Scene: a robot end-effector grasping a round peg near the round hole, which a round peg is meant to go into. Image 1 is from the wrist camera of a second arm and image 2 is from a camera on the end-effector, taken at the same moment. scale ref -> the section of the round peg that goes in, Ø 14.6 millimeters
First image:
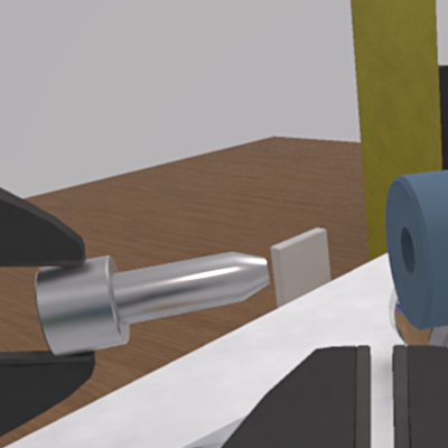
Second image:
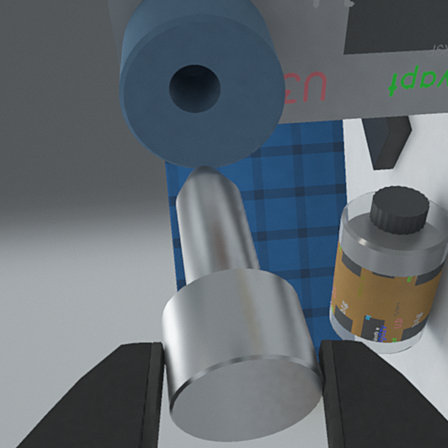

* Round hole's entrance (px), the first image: (407, 250)
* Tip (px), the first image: (267, 270)
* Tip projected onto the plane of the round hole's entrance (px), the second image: (195, 89)
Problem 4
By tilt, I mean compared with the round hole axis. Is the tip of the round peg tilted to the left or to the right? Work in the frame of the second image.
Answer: The tip is tilted to the left.
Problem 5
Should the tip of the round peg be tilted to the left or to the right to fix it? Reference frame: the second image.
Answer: The tip should be tilted to the right.
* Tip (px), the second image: (204, 179)
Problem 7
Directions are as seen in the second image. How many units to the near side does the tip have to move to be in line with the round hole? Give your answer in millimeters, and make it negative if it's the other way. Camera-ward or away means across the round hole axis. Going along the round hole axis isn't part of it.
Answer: 0
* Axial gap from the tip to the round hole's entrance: 43 mm
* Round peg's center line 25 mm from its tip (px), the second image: (218, 252)
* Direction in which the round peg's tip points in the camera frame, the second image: [-0.18, -0.72, 0.68]
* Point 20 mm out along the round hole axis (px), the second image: (198, 126)
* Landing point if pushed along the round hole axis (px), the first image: (407, 250)
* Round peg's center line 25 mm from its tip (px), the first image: (180, 287)
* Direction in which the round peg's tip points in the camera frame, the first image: [0.96, -0.19, 0.21]
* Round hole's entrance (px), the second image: (195, 89)
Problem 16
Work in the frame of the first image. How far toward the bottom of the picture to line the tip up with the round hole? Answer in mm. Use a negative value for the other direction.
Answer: 0
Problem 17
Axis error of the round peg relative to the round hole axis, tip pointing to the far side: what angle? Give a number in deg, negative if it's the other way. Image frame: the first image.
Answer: -1
